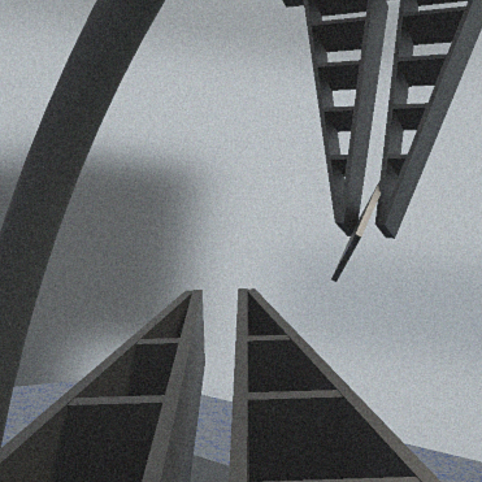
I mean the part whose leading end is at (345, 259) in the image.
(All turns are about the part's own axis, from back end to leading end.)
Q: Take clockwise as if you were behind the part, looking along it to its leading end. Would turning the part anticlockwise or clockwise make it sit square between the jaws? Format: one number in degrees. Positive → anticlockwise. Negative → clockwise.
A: -31
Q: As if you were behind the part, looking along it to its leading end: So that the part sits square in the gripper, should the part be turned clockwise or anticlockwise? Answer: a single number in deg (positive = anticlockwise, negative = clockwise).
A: -31
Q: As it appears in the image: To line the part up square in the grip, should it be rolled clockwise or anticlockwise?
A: anticlockwise
